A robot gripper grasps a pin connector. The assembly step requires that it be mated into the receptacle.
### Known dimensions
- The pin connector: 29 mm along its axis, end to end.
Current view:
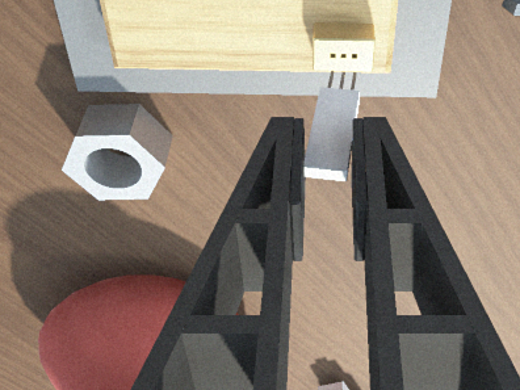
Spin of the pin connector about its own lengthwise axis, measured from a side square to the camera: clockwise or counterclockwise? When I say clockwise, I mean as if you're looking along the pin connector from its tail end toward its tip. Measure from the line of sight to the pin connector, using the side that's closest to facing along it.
Counterclockwise
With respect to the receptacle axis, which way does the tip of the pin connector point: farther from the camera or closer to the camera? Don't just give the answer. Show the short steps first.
Tip at [343, 72]
20 mm back along its center line: [331, 138]
If it were straight, that would be at [345, 132]
The difference has a component of 7.2 px farther from the camera
At about 3.61 px/mm, that's 7.2 / 3.61 = 2.0 mm
Its tail end leans asin(2.0 / 20) = 6° that way, so its tip points closer to the camera
=> Closer
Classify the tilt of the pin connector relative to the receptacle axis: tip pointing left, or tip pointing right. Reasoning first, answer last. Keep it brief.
Tip at [343, 72]
20 mm back along its center line: [331, 138]
If it were straight, that would be at [345, 132]
The difference has a component of 14.2 px left
At about 4.89 px/mm, that's 14.2 / 4.89 = 2.9 mm
Its tail end leans asin(2.9 / 20) = 8° that way, so its tip points right
=> Right
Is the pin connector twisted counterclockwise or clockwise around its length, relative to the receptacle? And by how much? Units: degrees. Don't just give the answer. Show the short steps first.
Across its tip, its midline runs from [331, 71] to [356, 73]
Matched to the receptacle, that would run from [331, 71] to [356, 74]
So it's rolled about 1° counterclockwise
=> Counterclockwise, 1 deg
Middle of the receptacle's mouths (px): [343, 56]
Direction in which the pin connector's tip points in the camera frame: [0.14, -0.71, 0.69]
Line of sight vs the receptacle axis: 36 deg
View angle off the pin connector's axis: 44 deg
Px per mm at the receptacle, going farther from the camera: 3.5
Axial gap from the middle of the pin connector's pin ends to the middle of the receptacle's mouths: 7.4 mm
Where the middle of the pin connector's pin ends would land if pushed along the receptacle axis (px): [343, 53]
